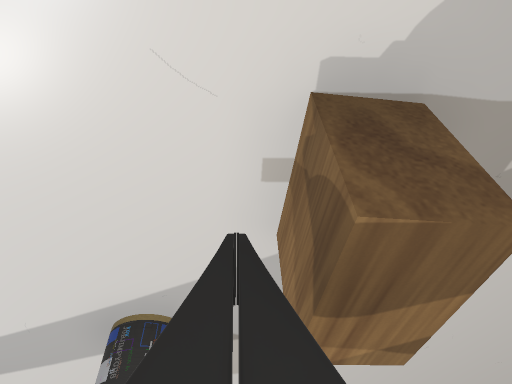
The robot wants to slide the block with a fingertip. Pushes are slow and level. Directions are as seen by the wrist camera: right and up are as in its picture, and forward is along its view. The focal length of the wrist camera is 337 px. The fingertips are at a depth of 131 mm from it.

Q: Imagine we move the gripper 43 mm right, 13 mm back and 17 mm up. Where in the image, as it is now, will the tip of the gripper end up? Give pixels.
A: (357, 193)

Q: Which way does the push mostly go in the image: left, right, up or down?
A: right

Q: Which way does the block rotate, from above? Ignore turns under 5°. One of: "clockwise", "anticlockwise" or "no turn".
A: clockwise

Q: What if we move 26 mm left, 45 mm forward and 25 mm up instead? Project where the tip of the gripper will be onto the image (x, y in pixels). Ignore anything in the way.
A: (191, 177)

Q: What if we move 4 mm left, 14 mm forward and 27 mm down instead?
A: (228, 295)

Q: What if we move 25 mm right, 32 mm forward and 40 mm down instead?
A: (292, 312)

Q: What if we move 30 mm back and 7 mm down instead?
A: (230, 274)
